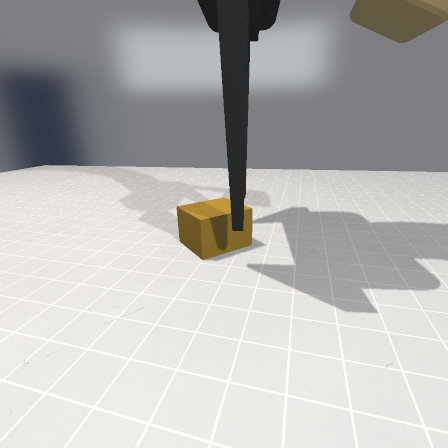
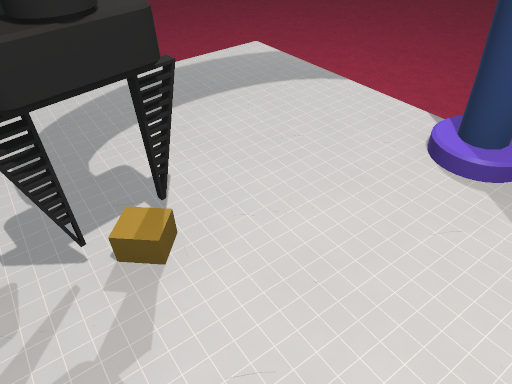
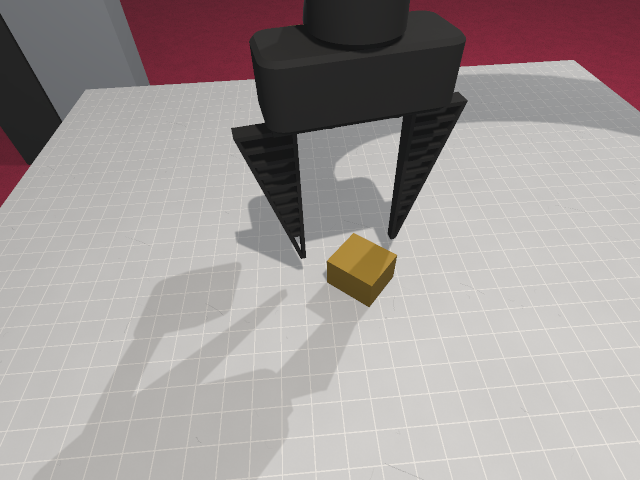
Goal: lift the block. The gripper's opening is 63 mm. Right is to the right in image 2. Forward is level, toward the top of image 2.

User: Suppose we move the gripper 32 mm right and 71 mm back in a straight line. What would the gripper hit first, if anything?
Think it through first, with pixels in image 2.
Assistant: Path of the gripper's tip: (124, 219) to (146, 299)
Height above the table: 21 mm to 21 mm
After 16 mm, a finger hits the block at (166, 208).
Answer: The block
